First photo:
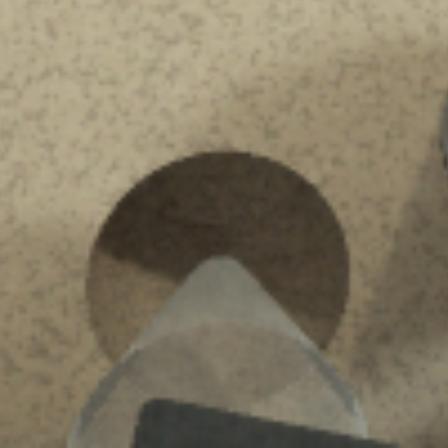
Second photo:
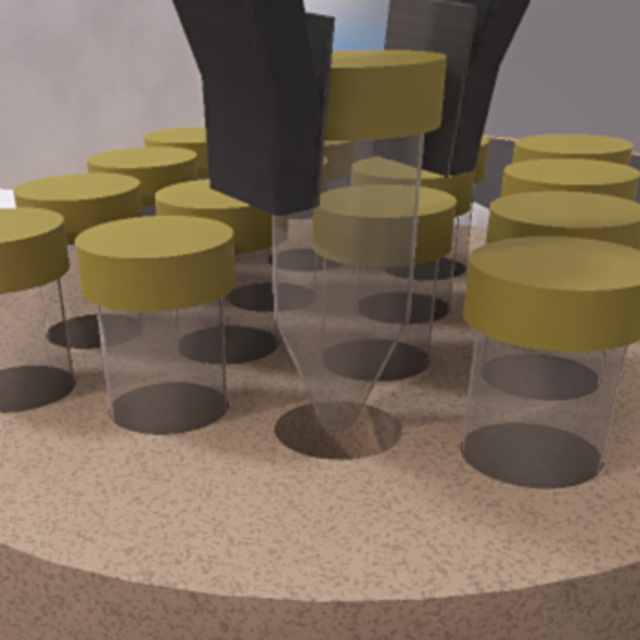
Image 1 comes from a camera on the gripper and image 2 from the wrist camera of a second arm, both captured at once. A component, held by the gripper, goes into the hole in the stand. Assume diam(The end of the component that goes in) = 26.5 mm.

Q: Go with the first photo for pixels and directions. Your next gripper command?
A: It's lined up and straight, so guide it straight in.

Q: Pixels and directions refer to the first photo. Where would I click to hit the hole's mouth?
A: [218, 281]

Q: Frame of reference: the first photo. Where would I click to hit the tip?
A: [219, 289]

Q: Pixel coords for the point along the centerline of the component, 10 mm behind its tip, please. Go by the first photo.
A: [218, 360]

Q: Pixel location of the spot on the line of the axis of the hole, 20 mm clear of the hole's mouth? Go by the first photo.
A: [217, 431]

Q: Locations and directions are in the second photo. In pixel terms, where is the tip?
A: [337, 423]

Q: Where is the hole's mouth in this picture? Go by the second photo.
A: [337, 428]

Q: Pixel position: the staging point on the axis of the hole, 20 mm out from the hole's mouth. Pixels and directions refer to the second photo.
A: [340, 339]

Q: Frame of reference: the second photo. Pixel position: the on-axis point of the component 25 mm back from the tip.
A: [341, 309]

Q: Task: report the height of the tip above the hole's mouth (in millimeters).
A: 1

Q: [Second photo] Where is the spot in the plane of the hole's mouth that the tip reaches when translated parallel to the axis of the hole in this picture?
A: [337, 428]

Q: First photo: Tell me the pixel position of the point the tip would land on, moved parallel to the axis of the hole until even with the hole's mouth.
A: [219, 281]
